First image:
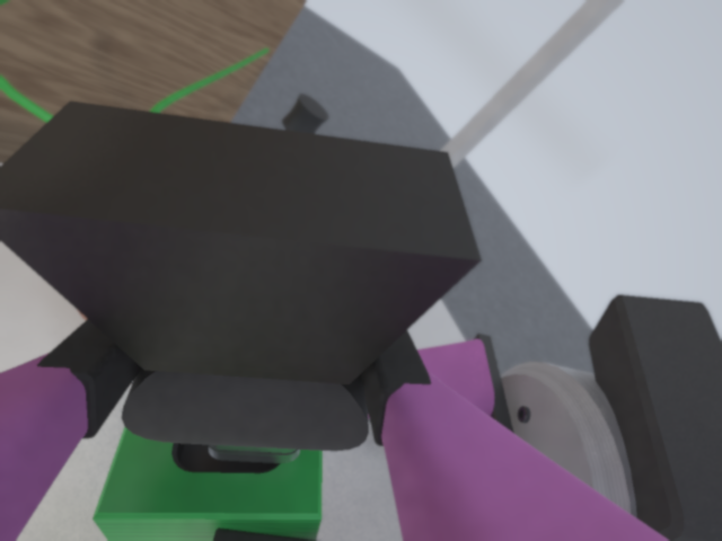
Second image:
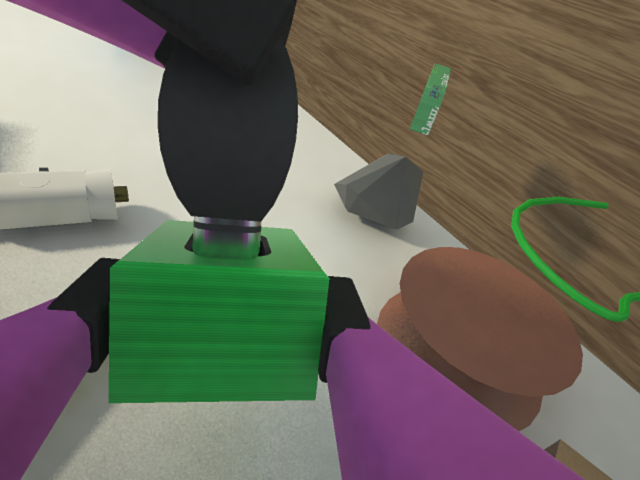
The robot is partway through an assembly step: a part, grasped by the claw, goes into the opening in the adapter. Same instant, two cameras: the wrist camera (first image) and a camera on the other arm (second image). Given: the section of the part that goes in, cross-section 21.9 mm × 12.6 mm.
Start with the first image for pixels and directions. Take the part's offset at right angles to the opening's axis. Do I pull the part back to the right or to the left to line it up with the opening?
left
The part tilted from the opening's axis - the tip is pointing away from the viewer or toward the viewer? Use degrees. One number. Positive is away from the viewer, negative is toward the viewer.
0.0
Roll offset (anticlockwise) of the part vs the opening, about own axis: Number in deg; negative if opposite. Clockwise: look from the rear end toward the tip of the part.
-1.7
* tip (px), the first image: (256, 437)
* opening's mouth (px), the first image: (232, 436)
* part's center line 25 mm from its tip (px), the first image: (256, 382)
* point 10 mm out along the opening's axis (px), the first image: (230, 416)
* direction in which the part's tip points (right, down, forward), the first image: [-0.15, 0.72, 0.68]
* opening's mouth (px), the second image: (229, 242)
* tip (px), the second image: (228, 246)
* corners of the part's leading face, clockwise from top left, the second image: (204, 235), (256, 239), (257, 260), (191, 256)
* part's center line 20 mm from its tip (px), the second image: (234, 150)
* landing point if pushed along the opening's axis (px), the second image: (228, 247)
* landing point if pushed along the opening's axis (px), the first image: (256, 438)
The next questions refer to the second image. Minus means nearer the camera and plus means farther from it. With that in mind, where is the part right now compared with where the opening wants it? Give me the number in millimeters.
-5.9 mm
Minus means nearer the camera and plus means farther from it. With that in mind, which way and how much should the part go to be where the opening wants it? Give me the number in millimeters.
+5.9 mm
